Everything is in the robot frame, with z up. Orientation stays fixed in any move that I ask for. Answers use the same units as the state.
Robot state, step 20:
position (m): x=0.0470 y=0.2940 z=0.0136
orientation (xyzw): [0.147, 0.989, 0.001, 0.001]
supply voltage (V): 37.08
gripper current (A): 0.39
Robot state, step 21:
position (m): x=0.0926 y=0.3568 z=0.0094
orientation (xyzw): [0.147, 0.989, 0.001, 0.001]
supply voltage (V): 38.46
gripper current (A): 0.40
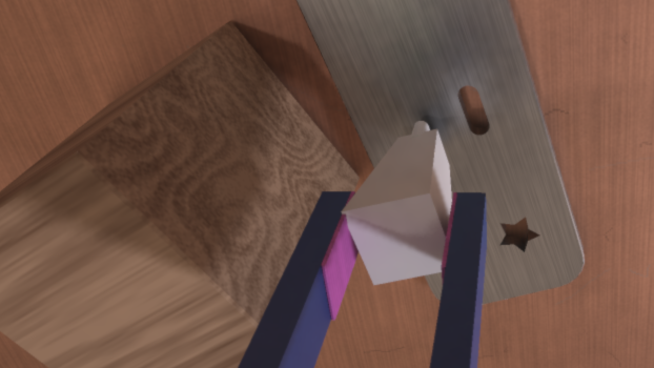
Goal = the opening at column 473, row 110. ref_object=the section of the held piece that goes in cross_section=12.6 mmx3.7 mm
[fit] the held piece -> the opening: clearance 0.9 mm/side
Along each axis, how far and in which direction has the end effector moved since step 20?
x=0.0456 y=0.0628 z=-0.0042

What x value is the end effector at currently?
0.0926

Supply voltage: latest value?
38.46 V
